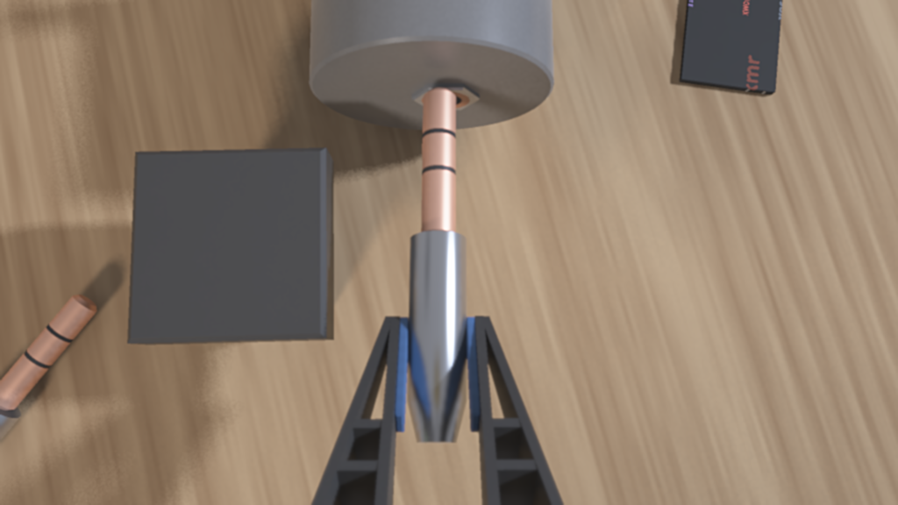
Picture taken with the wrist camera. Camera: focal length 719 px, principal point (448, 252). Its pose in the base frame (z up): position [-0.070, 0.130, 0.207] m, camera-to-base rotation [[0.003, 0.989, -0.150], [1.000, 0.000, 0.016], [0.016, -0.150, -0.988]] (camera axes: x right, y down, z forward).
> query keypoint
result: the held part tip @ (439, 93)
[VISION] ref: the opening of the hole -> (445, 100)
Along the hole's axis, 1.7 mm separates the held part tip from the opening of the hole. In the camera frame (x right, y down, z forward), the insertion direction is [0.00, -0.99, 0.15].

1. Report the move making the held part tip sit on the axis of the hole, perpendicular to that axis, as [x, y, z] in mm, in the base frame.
[0.0, 1.3, -8.3]

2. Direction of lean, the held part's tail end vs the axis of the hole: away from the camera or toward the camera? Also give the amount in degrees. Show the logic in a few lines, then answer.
If it were straight, the held part would be seen about 69° from end-on
It's seen about 61° from end-on
Its tail end leans 69 - 61 = 8° toward the camera, so its leading end points away from the camera
So: toward, 8°

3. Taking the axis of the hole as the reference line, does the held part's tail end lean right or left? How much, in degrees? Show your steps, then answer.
Leading end at (439, 93)
50 mm back along its center line: (437, 347)
If it were straight, that would be at (439, 351)
The difference has a component of 2.1 px left
At about 5.54 px/mm, that's 2.1 / 5.54 = 0.4 mm
Its tail end leans asin(0.4 / 50) = 0° that way
So: 0°

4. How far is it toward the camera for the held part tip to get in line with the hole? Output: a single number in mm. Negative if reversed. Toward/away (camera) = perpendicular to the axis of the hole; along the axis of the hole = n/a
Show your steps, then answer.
Leading end at (439, 93), hole at (445, 100)
Gap along the axis ≈ 1.7 mm
Pushed straight in, it lands at (439, 85)
Its miss has a component of 15.2 px toward the camera
Scale that way ≈ 1.83 px/mm
Offset = 15.2 / 1.83 = 8.3 mm
So: -8.3

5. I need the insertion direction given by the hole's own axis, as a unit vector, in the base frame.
[-1.00, 0.00, 0.00]

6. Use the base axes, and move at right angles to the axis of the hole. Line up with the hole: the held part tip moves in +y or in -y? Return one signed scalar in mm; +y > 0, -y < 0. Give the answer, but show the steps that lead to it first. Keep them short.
Move right ≈ 1.2 mm, along [0.00, 1.00, 0.01]
Move away from the camera ≈ 8.3 mm, along [0.00, 0.01, -1.00]
y: 1.2 × 1.0 + 8.3 × 0.01 = 1.3 mm
So: 1.3

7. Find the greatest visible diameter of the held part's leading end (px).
22 px

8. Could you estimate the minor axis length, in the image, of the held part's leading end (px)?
11 px

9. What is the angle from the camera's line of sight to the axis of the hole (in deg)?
69°

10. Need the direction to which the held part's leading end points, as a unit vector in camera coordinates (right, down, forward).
[0.00, -0.96, 0.29]
